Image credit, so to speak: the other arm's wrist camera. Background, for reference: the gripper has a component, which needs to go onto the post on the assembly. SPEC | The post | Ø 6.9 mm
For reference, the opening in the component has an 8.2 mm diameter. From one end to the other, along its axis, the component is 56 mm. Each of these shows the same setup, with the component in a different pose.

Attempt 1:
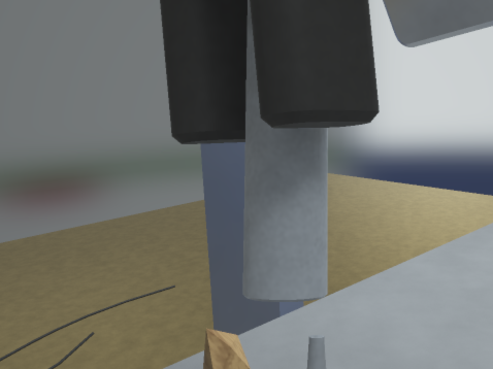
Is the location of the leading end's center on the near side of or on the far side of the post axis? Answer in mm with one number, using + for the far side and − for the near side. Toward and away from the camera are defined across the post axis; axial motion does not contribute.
-4.4
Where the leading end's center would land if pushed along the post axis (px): [285, 344]

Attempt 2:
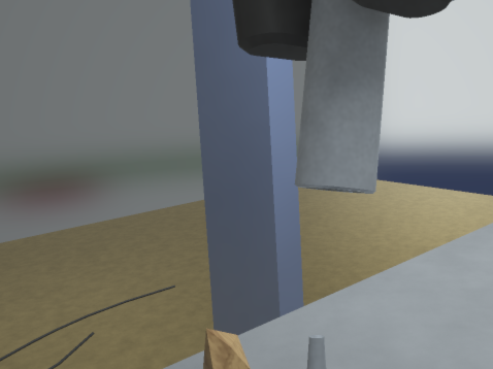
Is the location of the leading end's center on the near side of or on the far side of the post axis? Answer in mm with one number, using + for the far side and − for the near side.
-3.3
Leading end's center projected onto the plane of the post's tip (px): [335, 342]

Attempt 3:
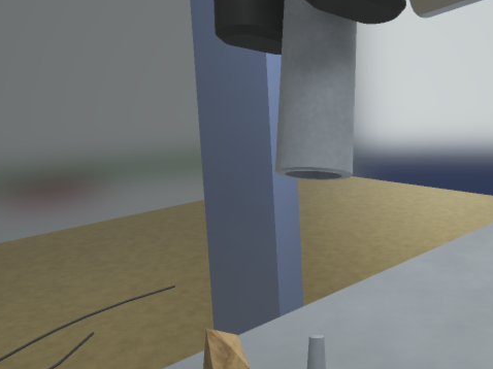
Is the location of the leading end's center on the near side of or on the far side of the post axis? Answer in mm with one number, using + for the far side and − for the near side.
-0.4
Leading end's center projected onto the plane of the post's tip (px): [313, 337]

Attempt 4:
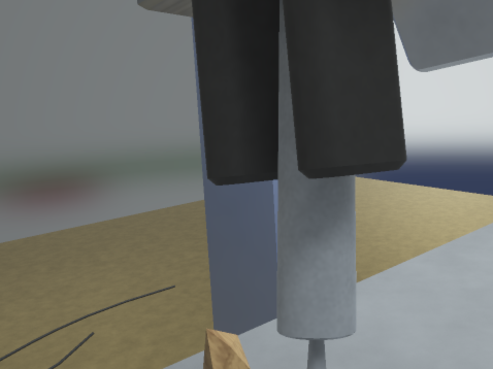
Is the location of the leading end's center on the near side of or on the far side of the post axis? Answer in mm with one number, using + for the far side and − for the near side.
0.0
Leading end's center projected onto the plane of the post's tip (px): [316, 336]

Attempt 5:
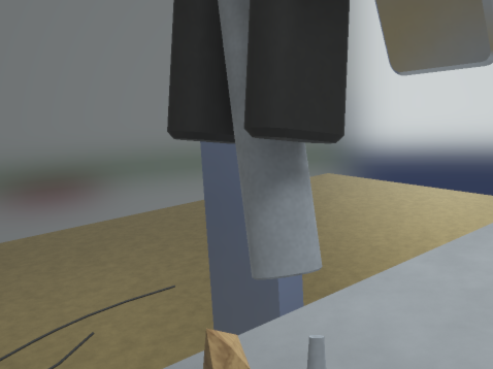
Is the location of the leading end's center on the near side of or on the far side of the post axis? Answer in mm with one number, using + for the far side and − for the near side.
+8.7
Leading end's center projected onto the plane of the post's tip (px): [287, 323]

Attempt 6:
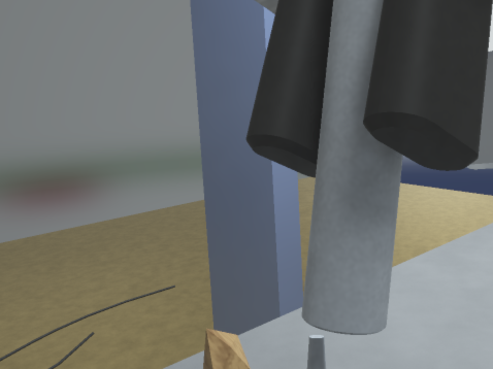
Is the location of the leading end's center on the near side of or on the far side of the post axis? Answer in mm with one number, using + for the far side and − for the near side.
-4.4
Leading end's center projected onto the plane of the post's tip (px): [343, 344]

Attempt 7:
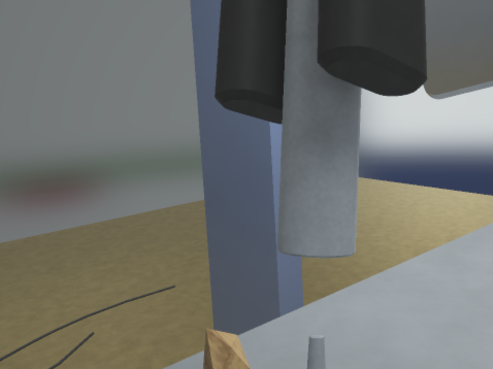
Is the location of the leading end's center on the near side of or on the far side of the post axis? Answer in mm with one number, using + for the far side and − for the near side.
0.0
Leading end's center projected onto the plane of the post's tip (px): [316, 336]

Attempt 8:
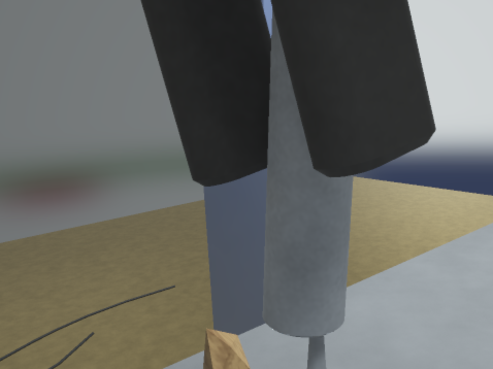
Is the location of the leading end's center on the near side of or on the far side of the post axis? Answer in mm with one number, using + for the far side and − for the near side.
-2.0
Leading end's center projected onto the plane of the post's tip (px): [303, 340]
